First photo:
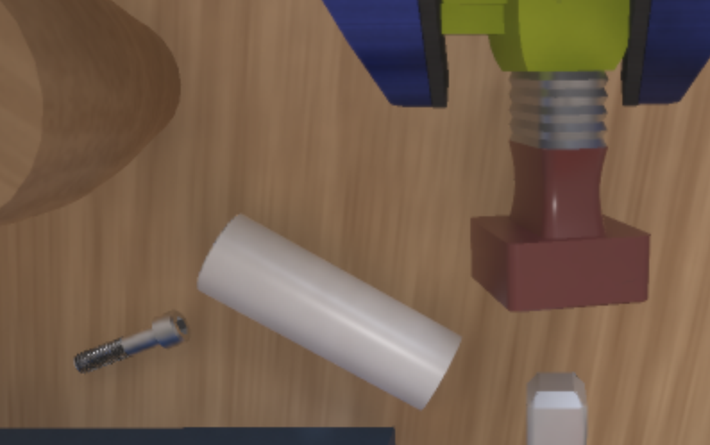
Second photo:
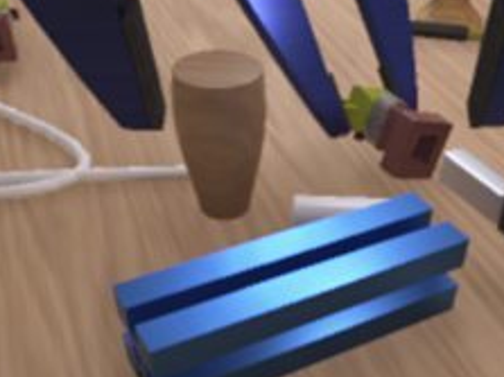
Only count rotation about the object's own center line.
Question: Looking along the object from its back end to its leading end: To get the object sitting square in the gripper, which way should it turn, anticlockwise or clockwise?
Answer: clockwise
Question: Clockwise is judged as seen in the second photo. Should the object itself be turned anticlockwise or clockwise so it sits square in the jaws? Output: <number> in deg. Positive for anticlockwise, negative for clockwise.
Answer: +17
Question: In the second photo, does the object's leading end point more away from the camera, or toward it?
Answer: toward
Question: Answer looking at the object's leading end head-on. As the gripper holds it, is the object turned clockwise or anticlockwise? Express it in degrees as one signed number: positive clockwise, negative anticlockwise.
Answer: +17
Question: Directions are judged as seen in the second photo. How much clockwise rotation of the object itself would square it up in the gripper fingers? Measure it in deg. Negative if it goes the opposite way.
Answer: -17
